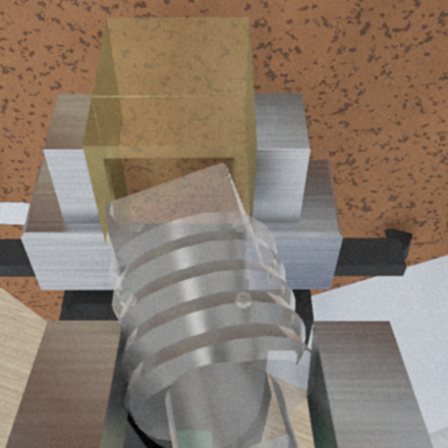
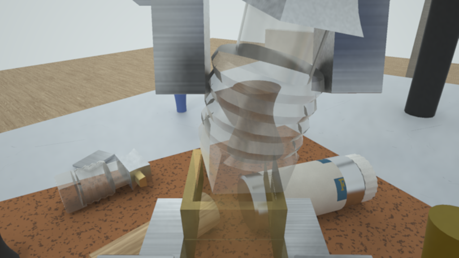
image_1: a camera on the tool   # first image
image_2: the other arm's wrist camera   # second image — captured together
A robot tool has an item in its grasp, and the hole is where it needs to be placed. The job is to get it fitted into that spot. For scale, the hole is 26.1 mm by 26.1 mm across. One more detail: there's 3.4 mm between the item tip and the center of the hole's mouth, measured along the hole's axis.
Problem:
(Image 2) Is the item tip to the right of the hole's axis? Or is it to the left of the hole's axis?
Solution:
Right
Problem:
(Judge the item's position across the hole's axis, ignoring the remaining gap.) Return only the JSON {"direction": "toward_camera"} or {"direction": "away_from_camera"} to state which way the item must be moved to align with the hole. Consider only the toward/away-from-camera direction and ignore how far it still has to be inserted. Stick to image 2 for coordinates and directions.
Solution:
{"direction": "away_from_camera"}
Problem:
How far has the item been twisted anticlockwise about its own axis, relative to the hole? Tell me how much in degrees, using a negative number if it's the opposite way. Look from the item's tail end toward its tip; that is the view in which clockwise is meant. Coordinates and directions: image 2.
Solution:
15
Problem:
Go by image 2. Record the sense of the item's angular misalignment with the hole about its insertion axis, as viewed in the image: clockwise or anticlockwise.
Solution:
anticlockwise
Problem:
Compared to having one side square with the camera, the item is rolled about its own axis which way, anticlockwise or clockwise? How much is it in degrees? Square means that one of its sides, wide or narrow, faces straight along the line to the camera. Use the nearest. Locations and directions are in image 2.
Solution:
26 degrees anticlockwise
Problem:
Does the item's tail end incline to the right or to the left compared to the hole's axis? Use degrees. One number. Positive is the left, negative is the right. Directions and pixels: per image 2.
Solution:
-13
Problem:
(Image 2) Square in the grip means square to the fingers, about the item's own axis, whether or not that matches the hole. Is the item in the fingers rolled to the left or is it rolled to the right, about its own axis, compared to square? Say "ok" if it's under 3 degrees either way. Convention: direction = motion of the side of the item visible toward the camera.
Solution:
Right
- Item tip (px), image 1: (182, 214)
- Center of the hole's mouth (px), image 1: (174, 199)
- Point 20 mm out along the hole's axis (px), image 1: (169, 280)
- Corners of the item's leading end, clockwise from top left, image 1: (108, 202), (222, 162), (248, 225), (148, 260)
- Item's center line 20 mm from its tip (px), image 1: (201, 296)
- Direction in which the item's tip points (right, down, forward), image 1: [-0.21, -0.72, 0.66]
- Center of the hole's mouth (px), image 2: (233, 174)
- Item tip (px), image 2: (238, 169)
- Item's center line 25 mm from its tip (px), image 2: (256, 109)
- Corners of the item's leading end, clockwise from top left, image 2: (200, 148), (258, 150), (281, 192), (213, 194)
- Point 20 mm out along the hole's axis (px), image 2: (233, 128)
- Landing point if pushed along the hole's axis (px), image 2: (238, 176)
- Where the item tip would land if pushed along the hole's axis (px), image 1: (183, 202)
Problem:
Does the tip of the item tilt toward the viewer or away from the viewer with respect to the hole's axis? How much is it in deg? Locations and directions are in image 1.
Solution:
1 degree away
